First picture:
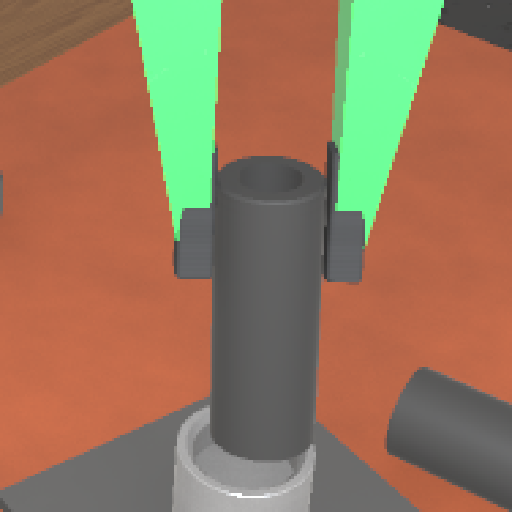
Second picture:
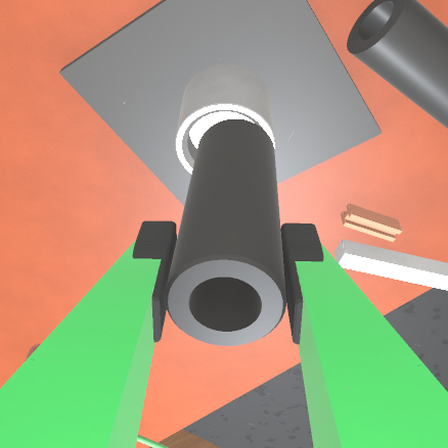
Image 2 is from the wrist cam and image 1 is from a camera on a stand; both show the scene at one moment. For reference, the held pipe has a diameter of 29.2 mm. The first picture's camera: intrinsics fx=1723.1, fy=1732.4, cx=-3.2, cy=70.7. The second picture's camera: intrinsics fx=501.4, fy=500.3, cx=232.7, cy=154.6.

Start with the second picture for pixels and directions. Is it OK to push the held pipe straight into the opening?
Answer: No. Swing the held pipe's back end 8° away from the camera, pivoting on its leading end. Shift the held pipe 4.1 mm left and 0.6 mm away from the camera. Then guide it straight in.
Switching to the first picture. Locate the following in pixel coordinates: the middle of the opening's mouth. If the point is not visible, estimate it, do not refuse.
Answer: (245,446)
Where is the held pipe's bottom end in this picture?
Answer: (261,431)
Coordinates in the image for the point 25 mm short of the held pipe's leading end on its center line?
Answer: (264,353)
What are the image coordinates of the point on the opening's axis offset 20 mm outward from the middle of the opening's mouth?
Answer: (251,392)
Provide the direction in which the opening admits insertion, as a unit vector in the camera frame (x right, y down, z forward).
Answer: [0.00, 0.86, 0.51]
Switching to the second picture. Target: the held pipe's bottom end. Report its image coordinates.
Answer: (235,154)
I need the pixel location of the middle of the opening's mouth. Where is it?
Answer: (225,147)
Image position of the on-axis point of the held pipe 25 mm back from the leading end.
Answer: (233,188)
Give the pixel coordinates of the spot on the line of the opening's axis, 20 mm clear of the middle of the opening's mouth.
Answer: (224,179)
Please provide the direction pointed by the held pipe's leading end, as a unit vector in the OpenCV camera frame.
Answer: [0.04, -0.46, 0.89]
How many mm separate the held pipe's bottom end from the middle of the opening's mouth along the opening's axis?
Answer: 5.4 mm
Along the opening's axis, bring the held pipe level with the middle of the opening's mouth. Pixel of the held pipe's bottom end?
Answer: (235,146)
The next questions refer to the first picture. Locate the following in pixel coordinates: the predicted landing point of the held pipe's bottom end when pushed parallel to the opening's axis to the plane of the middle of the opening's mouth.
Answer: (260,445)
